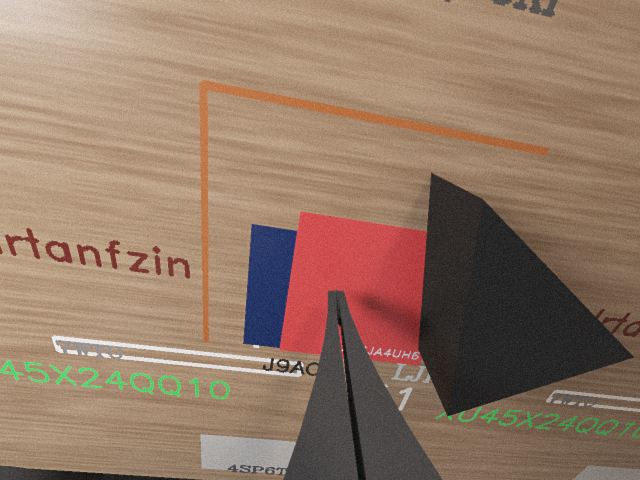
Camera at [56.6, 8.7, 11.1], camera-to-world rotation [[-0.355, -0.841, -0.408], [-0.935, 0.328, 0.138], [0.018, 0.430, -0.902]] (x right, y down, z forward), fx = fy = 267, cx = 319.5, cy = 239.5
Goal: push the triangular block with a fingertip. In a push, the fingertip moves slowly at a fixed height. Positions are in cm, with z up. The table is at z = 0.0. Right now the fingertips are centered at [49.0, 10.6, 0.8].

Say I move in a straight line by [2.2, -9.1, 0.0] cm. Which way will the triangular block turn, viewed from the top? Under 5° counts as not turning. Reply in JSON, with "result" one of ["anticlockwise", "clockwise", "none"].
{"result": "clockwise"}

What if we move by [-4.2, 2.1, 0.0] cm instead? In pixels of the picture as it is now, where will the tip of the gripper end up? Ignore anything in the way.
[324, 363]

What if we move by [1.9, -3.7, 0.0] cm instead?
[402, 233]
